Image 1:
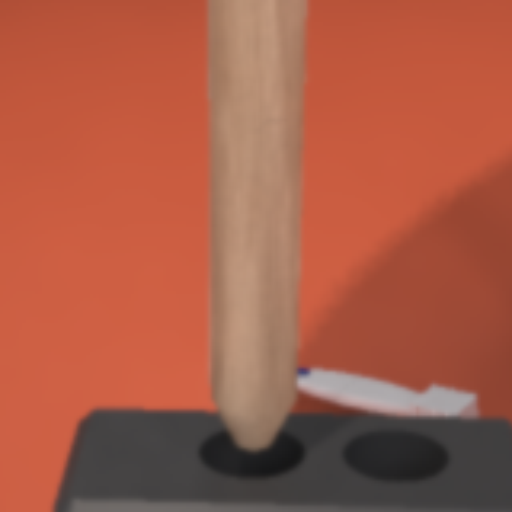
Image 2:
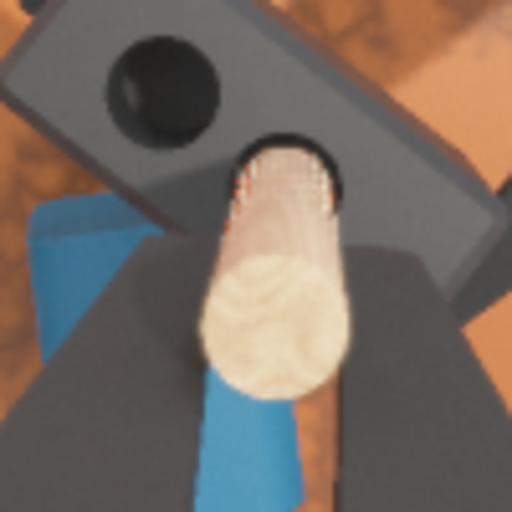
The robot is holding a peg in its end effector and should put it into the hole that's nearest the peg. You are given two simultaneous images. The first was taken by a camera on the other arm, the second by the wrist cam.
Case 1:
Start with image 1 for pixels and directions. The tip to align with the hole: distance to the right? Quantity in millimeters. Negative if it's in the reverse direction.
-0.1
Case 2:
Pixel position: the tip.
(253, 440)
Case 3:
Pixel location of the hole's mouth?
(252, 451)
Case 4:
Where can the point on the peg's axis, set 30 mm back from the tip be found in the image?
(256, 112)
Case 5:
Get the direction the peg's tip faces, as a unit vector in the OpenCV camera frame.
[-0.03, 0.88, 0.47]
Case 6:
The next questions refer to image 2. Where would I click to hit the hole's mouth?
(284, 189)
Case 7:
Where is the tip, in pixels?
(284, 188)
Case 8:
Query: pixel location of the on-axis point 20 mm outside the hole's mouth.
(283, 215)
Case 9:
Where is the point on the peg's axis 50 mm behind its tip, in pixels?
(279, 267)
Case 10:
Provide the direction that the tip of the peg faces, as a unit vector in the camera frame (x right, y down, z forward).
[0.00, 0.00, 1.00]
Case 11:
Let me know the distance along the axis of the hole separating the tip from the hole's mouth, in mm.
1.3 mm
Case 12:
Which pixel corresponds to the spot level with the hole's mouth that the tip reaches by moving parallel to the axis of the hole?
(284, 187)
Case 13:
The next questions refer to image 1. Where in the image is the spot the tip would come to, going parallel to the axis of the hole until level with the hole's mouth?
(253, 452)
